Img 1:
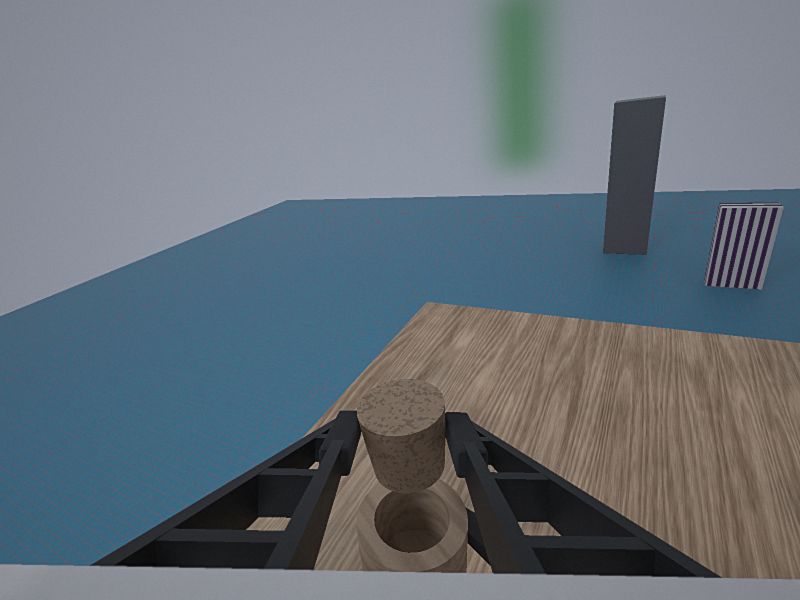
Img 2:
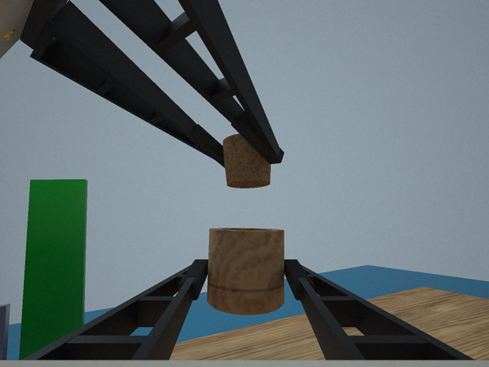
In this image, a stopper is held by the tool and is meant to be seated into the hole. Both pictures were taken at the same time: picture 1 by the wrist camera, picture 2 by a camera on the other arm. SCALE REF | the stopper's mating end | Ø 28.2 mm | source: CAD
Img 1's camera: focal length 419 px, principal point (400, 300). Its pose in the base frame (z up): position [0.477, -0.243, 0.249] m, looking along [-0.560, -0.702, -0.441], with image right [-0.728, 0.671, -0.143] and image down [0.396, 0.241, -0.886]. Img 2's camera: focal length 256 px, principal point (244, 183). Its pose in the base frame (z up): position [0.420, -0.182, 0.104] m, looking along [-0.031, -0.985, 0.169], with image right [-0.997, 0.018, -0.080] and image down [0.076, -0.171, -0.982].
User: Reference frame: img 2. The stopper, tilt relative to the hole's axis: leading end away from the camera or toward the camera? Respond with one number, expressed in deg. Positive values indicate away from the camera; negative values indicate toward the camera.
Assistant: -3
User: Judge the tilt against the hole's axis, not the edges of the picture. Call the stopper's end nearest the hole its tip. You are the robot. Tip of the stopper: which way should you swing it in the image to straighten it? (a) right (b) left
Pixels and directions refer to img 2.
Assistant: b
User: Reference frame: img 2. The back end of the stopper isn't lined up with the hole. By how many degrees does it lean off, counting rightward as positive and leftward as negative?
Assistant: -3°
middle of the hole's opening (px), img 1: (411, 516)
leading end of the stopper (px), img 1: (409, 464)
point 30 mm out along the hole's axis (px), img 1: (408, 458)
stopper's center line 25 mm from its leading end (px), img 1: (401, 408)
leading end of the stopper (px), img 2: (248, 184)
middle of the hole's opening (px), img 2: (246, 229)
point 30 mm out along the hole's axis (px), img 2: (247, 178)
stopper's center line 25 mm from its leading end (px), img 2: (247, 144)
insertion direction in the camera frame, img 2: [-0.02, 0.99, -0.14]
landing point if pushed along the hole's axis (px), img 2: (247, 229)
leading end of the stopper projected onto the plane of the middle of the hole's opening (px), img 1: (411, 514)
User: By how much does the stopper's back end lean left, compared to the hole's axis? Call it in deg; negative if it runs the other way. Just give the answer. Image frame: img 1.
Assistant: 4
